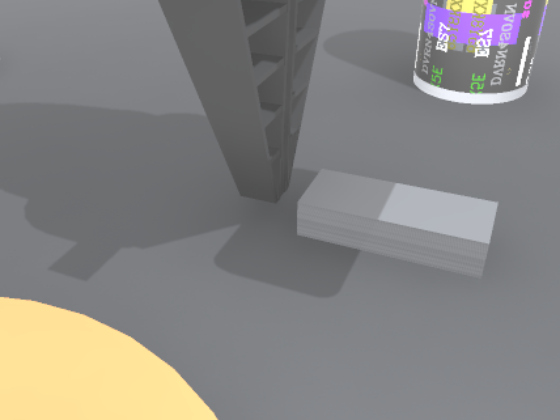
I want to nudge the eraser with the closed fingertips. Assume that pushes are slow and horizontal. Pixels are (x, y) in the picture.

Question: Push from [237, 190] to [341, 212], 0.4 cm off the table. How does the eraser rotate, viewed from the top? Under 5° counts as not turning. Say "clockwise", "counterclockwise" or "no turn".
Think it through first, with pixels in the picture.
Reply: In the picture, it goes mostly right.
The center of mass is at [395, 219]. Projected to the push's height, it's at [394, 223].
The push's line passes through the center of mass.
Pushing right, through the center of mass, slides it with almost no turn.
Answer: no turn
